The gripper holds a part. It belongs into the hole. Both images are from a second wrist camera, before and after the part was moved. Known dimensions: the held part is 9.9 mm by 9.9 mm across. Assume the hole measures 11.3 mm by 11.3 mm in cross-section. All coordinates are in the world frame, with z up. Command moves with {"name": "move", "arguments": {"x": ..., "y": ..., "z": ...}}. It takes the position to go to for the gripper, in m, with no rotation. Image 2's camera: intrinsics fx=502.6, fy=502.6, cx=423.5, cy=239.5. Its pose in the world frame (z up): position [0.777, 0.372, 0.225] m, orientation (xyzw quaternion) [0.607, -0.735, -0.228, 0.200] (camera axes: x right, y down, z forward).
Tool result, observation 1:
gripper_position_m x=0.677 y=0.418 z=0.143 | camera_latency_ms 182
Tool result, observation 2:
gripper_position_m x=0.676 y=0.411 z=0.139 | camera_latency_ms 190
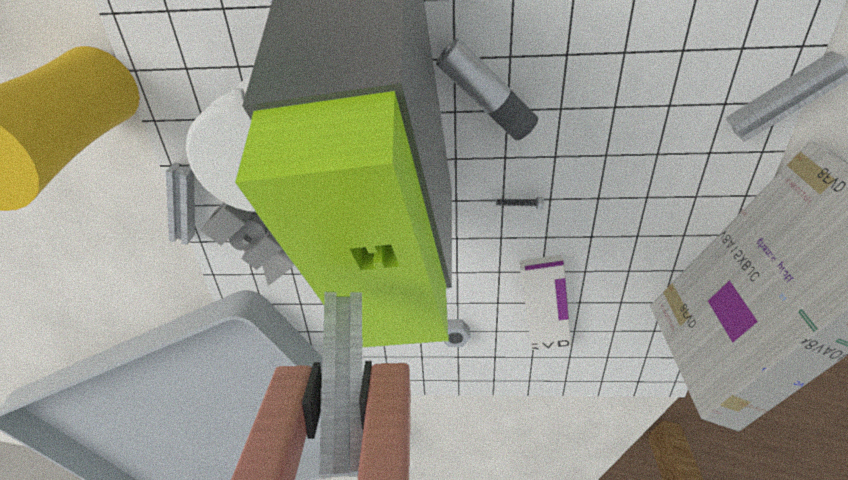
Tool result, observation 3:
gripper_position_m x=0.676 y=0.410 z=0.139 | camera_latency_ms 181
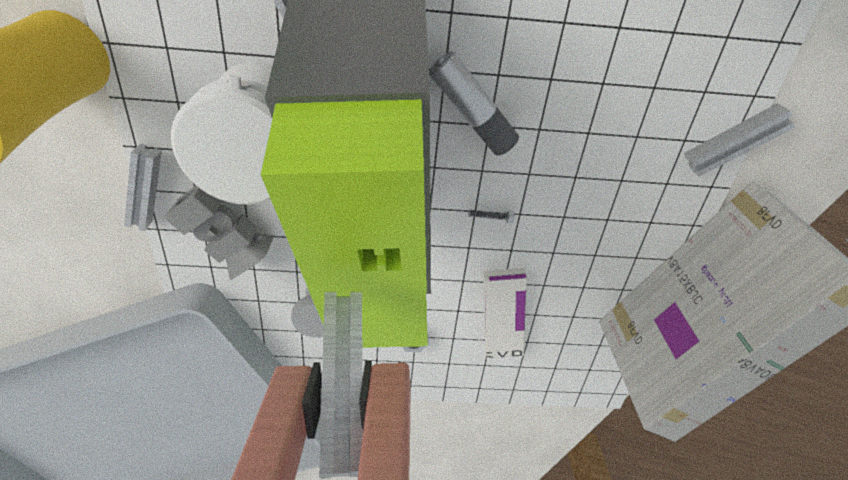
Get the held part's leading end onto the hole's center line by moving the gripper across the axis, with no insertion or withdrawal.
{"name": "move", "arguments": {"x": 0.681, "y": 0.398, "z": 0.142}}
